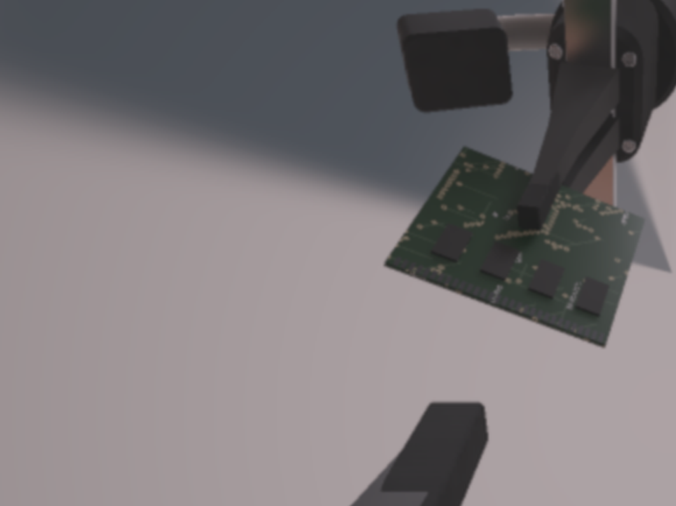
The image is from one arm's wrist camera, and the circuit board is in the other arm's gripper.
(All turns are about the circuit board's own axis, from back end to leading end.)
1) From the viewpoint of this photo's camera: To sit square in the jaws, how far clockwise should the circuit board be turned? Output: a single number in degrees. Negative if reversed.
-17
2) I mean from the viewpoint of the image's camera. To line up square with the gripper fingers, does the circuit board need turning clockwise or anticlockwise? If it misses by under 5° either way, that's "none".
Anticlockwise
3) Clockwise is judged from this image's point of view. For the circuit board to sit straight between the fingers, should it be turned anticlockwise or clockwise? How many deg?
17° anticlockwise
